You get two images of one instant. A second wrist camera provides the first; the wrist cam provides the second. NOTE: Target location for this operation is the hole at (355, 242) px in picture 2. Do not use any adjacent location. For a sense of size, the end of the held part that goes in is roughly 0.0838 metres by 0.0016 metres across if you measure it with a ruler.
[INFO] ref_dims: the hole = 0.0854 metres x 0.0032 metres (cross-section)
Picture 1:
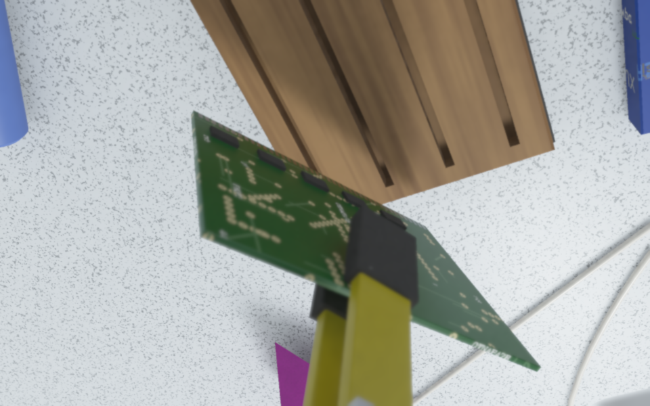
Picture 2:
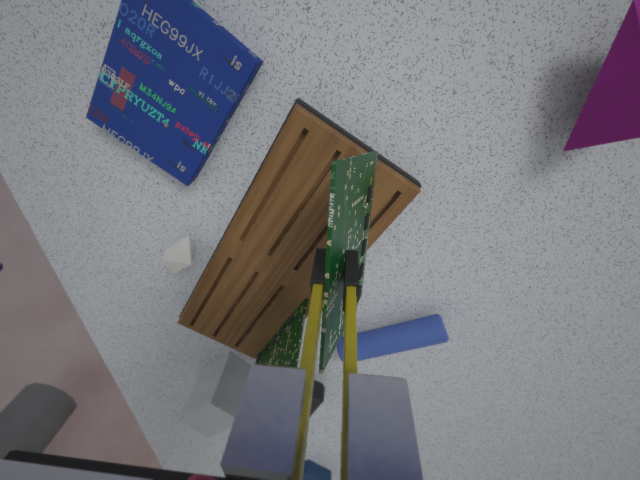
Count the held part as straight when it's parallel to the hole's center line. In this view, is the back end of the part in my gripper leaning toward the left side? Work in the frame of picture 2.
Yes
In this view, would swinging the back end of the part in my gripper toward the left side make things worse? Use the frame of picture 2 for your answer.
Yes
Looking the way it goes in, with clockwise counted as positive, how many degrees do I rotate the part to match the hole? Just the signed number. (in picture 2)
+32
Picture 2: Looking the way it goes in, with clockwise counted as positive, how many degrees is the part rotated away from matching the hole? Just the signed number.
-32
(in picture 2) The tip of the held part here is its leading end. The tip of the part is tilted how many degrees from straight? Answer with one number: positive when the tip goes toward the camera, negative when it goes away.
-14°
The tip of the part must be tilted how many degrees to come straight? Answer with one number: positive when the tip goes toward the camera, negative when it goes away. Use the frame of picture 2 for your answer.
+14°
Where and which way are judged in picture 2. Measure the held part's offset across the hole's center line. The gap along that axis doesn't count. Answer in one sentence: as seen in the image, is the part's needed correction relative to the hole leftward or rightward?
Its needed correction is leftward.
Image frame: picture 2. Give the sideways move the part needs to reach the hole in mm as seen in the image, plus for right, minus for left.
-8 mm
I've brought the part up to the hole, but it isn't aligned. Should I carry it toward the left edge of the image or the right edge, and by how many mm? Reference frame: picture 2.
The left edge, 8 mm
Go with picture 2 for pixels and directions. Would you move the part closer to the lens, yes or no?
No
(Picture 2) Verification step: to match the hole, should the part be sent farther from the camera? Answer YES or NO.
YES
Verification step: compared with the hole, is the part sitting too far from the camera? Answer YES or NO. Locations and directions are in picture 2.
NO
